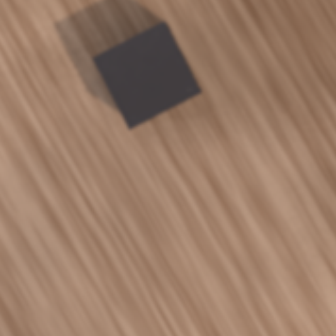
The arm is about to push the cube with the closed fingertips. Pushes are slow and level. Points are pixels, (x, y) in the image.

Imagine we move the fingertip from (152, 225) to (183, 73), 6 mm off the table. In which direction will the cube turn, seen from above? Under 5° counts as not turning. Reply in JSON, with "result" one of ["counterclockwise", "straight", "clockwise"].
{"result": "counterclockwise"}

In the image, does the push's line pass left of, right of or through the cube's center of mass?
Right of it

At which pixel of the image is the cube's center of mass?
(149, 74)
